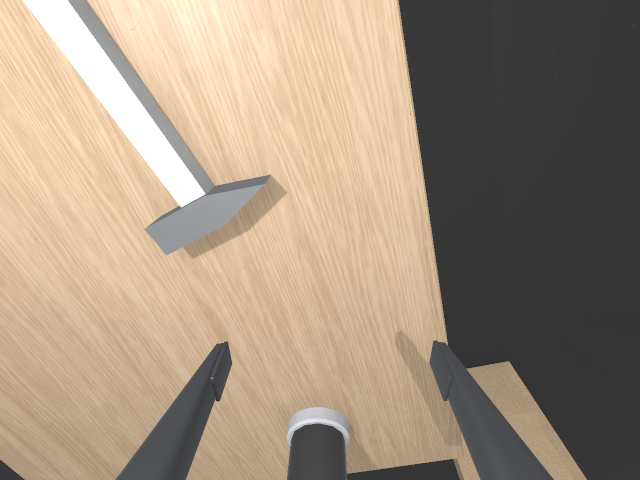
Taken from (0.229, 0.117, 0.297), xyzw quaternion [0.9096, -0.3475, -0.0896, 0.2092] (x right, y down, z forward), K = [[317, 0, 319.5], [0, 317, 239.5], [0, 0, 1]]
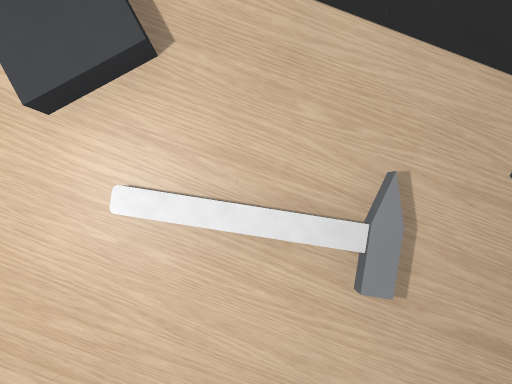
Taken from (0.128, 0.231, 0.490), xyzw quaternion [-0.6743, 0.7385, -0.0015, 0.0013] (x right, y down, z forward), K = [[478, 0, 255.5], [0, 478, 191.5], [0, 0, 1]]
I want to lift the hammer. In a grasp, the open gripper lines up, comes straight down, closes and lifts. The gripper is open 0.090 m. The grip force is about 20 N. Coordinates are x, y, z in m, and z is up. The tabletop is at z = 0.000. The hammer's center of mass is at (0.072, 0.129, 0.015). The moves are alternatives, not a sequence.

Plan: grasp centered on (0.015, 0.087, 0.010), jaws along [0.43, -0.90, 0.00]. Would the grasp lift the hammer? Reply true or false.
false

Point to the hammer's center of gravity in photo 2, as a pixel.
(363, 241)

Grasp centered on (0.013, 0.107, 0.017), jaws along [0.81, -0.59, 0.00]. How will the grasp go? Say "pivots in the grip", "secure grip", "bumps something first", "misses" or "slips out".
slips out
